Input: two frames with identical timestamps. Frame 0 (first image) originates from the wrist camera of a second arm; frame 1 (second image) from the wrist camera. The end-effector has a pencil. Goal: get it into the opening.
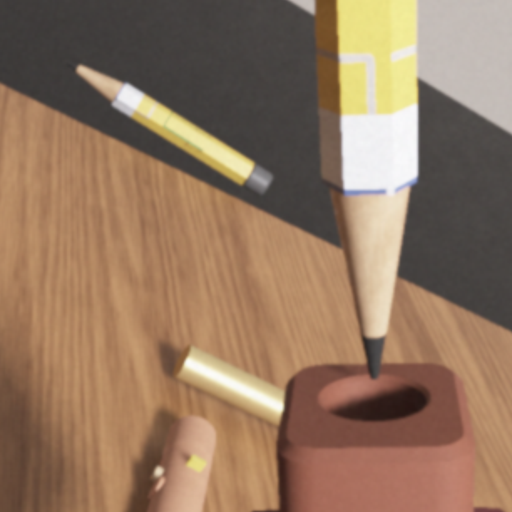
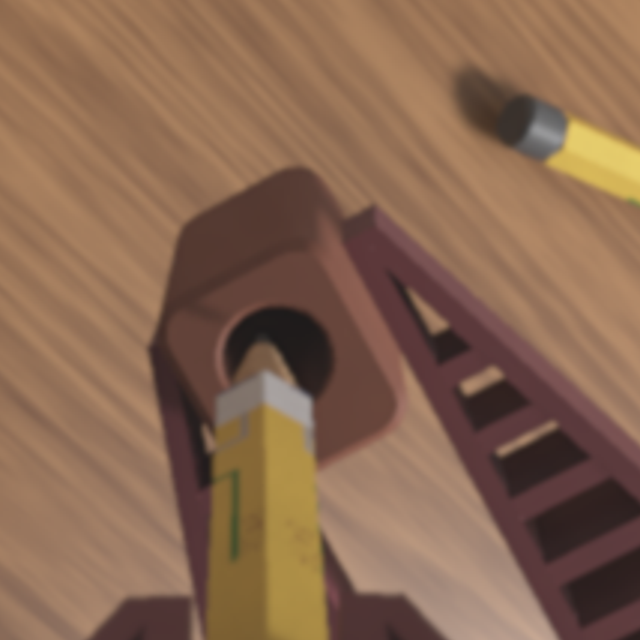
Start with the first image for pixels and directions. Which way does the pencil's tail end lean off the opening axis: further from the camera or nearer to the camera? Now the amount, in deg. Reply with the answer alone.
Nearer, 3°
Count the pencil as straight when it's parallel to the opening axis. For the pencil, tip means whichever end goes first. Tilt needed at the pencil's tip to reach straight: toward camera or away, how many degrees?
Toward, 3°
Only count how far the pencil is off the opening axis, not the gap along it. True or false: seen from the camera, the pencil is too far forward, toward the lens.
False
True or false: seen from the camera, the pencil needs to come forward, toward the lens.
True
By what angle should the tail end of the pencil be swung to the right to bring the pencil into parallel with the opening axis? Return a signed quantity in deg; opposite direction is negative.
1
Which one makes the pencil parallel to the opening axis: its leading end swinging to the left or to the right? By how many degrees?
Left, 1°
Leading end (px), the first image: (374, 377)
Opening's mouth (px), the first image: (374, 397)
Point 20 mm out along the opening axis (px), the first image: (372, 237)
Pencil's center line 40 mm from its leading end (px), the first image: (366, 48)
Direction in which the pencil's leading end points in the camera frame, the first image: [0.02, 0.91, 0.41]
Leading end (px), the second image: (262, 338)
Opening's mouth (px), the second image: (276, 359)
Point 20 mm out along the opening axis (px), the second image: (275, 415)
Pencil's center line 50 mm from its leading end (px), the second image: (264, 524)
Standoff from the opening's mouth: 1.1 mm
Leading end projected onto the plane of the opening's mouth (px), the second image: (262, 335)
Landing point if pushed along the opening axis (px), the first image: (374, 386)
